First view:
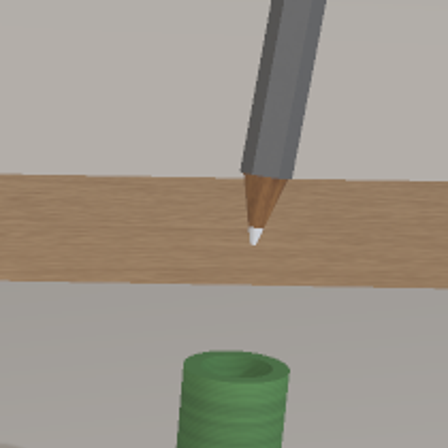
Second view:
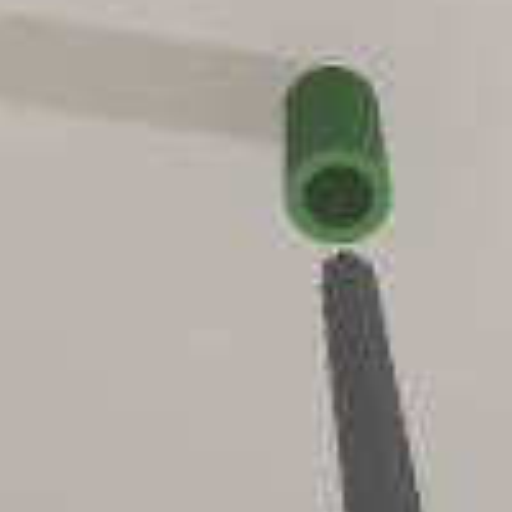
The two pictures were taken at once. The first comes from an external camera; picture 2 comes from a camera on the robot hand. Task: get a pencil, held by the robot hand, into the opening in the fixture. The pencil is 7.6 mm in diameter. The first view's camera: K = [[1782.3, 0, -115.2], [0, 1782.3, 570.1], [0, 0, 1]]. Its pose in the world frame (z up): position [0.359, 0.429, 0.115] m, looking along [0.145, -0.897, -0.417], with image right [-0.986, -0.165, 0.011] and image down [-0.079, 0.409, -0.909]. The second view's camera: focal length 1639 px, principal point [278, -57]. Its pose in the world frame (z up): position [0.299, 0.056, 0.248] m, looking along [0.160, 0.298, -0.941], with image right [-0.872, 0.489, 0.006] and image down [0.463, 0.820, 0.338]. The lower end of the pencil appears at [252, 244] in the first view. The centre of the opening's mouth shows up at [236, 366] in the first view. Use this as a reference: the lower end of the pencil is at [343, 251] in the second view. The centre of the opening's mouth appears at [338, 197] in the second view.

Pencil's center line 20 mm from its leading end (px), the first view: [278, 106]
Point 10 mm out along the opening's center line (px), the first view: [242, 302]
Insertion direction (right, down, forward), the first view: [-0.01, 0.91, 0.42]
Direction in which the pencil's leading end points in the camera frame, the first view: [-0.13, 0.95, 0.29]
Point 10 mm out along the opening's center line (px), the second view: [340, 230]
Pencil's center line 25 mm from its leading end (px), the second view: [353, 321]
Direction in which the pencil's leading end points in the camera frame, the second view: [-0.01, -0.16, 0.99]
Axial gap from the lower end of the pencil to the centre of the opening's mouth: 0.0185 m
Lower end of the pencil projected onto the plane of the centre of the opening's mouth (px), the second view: [337, 187]
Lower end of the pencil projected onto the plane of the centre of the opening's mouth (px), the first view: [241, 363]
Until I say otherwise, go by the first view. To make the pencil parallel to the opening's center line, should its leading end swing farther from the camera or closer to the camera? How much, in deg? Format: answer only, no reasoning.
9° farther
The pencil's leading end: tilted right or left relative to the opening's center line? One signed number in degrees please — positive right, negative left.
-5
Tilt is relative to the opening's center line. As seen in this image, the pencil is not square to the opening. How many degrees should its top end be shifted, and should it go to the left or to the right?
5 degrees, to the left
